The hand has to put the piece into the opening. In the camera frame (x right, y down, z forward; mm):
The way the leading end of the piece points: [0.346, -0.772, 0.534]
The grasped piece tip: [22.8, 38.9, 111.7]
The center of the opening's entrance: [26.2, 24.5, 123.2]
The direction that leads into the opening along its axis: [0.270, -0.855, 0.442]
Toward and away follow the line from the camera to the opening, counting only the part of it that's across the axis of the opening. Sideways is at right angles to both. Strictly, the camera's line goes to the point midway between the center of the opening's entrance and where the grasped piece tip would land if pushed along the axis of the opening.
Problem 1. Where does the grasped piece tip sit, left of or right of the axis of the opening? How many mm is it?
2.1 mm right

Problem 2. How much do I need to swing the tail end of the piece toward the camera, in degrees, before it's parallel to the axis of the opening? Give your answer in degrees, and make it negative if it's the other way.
-7

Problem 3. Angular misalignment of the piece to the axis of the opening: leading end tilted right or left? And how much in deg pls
4 degrees right

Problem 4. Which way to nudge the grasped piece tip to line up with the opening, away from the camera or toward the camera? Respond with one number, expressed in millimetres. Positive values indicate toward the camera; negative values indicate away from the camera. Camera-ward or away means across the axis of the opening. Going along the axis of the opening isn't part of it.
-3.3
